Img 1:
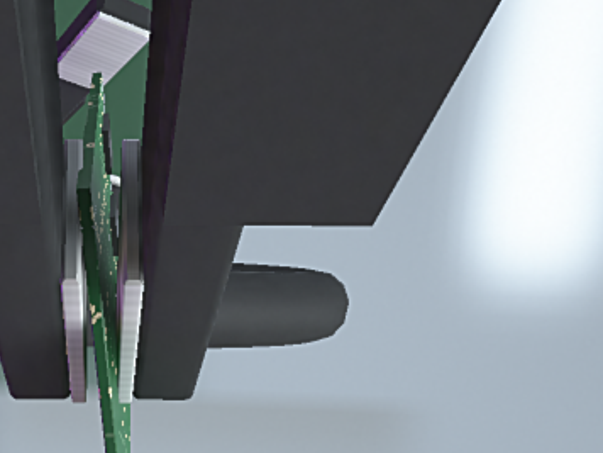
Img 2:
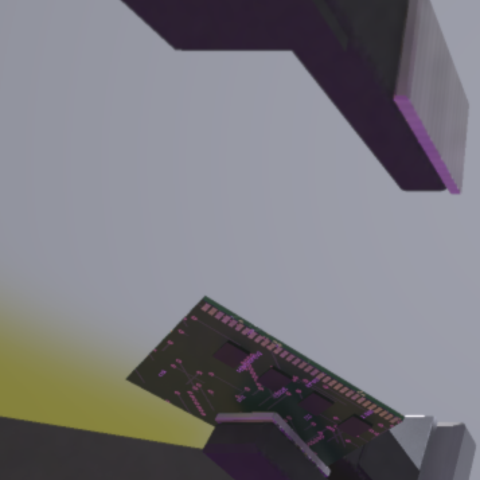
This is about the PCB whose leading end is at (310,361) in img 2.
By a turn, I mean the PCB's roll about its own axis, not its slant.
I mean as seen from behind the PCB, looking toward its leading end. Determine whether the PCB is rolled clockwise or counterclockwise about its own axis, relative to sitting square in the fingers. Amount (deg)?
counterclockwise, 5°
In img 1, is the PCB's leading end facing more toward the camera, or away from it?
away
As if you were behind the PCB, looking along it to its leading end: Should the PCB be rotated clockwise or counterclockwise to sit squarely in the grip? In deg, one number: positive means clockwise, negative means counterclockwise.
5
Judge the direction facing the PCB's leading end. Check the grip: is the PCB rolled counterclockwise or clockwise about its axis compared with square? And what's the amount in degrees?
clockwise, 5°
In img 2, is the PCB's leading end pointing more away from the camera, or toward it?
toward
